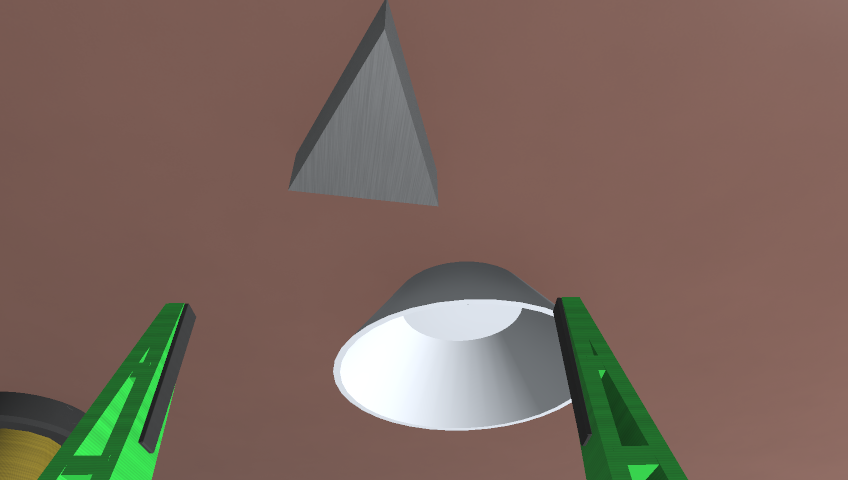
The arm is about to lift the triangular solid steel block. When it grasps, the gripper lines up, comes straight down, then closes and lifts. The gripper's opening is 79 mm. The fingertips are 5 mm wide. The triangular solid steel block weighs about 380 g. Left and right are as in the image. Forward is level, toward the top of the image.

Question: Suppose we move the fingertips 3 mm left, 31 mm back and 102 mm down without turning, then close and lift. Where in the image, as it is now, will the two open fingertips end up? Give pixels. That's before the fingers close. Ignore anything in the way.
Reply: (281, 135) and (486, 133)

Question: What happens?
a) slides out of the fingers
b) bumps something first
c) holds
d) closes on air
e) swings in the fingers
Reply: c
